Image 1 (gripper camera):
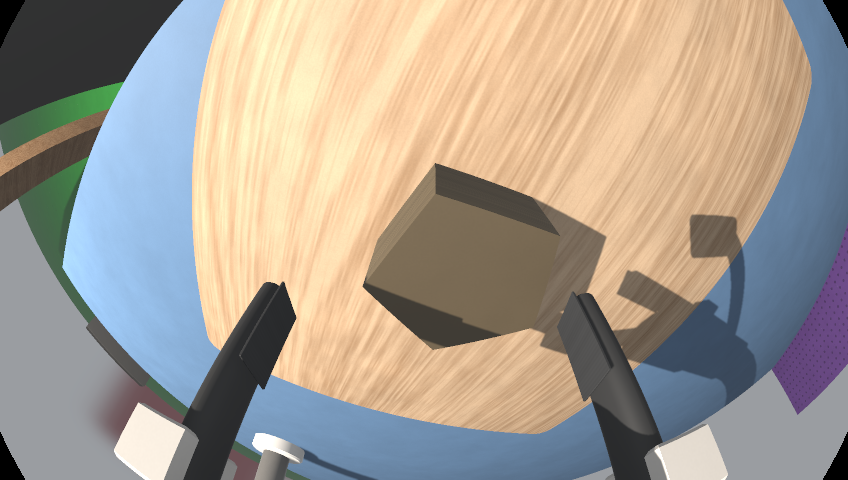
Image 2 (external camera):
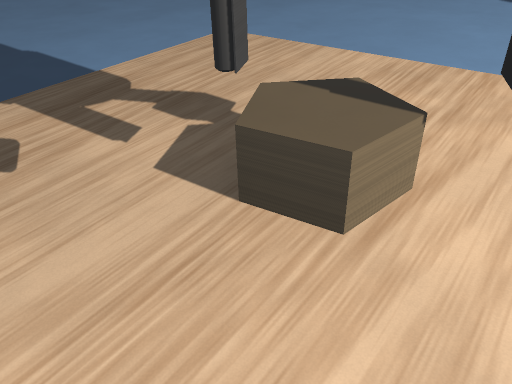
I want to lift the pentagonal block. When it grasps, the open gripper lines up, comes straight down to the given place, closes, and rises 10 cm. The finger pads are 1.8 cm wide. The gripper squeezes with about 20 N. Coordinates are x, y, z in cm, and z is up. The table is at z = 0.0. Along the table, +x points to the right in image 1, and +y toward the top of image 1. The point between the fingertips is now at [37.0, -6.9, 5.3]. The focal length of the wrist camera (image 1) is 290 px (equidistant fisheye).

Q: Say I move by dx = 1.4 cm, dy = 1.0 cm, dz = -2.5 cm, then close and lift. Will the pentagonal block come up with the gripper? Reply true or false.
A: true

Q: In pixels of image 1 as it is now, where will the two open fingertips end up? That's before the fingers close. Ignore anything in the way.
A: [339, 242] and [579, 250]
